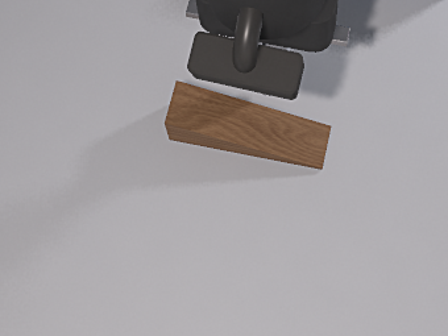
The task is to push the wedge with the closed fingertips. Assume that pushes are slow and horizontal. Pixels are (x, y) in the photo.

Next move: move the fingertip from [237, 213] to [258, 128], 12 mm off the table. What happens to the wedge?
It slides, and turns counterclockwise by about 30° (seen from above).
